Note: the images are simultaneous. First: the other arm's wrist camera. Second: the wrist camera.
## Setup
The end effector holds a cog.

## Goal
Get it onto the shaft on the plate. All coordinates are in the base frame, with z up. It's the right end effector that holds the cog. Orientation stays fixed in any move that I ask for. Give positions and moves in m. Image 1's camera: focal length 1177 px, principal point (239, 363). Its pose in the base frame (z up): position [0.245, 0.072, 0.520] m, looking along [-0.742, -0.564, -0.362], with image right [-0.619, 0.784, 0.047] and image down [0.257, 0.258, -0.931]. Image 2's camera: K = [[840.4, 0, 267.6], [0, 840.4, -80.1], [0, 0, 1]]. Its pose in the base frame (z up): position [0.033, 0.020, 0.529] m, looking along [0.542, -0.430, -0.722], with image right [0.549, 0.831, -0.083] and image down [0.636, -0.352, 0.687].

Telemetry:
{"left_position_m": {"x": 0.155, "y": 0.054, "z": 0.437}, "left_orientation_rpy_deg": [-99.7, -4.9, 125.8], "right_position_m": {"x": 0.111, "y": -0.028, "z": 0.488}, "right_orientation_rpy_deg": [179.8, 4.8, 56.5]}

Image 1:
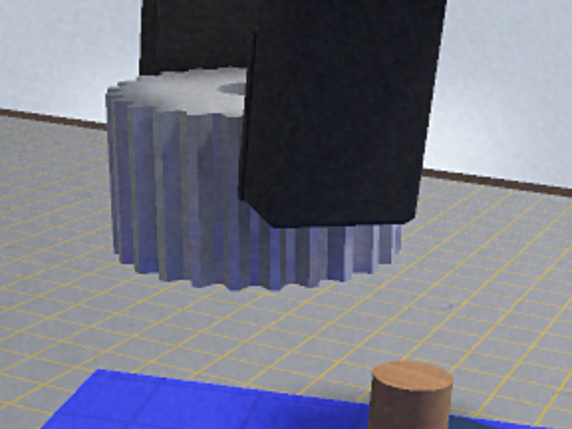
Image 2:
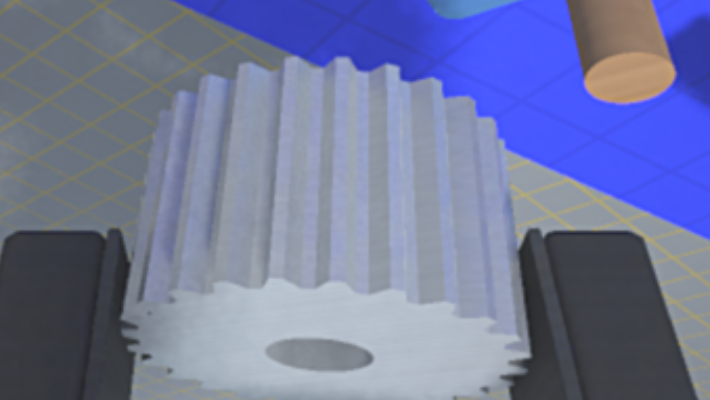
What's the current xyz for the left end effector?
{"x": 0.155, "y": 0.054, "z": 0.437}
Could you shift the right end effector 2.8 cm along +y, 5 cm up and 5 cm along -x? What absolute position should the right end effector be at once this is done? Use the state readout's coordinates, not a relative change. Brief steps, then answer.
Now at {"x": 0.111, "y": -0.028, "z": 0.488}
Move by {"x": -0.050, "y": 0.028, "z": 0.050}
x: 0.111 - 0.050 = 0.061
y: -0.028 + 0.028 = 0.000
z: 0.488 + 0.050 = 0.538
=> {"x": 0.061, "y": 0.000, "z": 0.538}
